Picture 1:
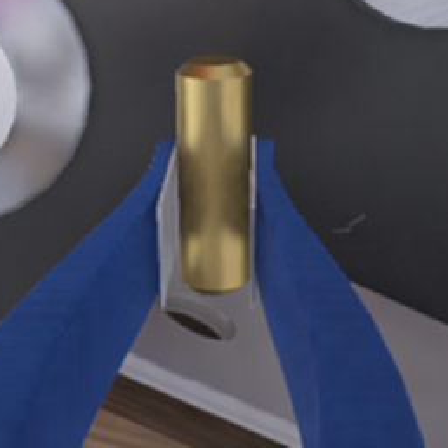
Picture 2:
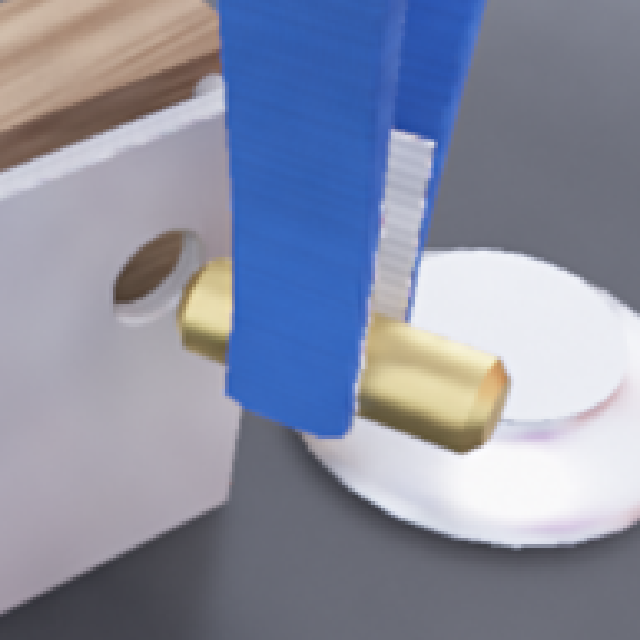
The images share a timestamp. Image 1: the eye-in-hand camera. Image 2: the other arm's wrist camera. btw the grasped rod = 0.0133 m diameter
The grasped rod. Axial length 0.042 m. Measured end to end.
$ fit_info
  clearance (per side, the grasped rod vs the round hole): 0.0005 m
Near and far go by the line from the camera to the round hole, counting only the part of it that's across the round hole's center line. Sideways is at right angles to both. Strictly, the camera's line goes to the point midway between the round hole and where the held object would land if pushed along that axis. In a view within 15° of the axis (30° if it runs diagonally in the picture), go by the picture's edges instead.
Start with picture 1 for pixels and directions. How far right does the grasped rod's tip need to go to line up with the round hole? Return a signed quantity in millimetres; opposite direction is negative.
-0.5

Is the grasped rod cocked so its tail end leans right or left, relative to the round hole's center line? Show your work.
Tip at (216, 284)
30 mm back along its center line: (214, 127)
If it were straight, that would be at (286, 140)
The difference has a component of 69.5 px left
At about 5.59 px/mm, that's 69.5 / 5.59 = 12.4 mm
Its tail end leans asin(12.4 / 30) = 24° that way, so its tip points right
So: Left

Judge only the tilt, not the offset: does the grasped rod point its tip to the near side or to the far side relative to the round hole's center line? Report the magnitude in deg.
7° to the far side

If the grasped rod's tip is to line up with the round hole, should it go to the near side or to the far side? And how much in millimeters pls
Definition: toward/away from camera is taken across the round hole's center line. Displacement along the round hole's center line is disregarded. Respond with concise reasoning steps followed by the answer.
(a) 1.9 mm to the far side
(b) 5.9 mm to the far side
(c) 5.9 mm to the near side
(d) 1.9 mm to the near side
Picture 1: tip at (216, 284), round hole at (198, 315)
Picture 2: tip at (192, 299), round hole at (158, 277)
Let g be the gap along the axis, d the offset away from picture 1's camera, and s the offset to the right in picture 1
s ≈ 0.5 mm
In picture 1 it looks 6.3 mm out along the axis: 0.92 g + 0.38 d = 6.3
In picture 2 it looks -1.0 mm across the axis (down is positive): 0.7 d + 0.72 s = -1.0
Solving: g = 7.7 mm, d = -1.9 mm
So: a

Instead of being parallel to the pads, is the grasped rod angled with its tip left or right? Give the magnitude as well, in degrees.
0°
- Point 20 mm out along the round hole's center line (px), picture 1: (243, 221)
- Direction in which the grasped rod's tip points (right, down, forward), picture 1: [0.00, 0.98, 0.19]
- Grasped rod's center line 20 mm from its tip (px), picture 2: (331, 351)
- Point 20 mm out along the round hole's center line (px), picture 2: (250, 365)
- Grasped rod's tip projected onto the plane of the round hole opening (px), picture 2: (158, 267)
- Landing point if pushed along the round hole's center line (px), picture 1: (198, 320)

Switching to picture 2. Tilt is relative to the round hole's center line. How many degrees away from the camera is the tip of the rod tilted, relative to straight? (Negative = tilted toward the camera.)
-13°

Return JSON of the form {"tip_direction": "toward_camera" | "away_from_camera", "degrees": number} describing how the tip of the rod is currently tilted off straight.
{"tip_direction": "toward_camera", "degrees": 13}
